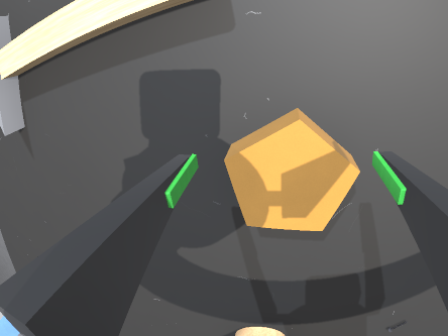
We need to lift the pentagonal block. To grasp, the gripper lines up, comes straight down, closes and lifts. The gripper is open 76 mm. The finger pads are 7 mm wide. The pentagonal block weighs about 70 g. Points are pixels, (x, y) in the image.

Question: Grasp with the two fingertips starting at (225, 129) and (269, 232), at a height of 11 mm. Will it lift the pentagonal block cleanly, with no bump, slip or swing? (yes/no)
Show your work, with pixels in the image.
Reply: Way in: clear.
The fingers overlap it by 11 mm from their tips.
Width at the pads: 50 mm
Once gripped, the pads press on it about 20° from head-on.
Weight: about 70 g
Center of mass: (290, 176), 26 mm horizontally from the middle of where it's gripped
The pads can hold that.
Answer: yes
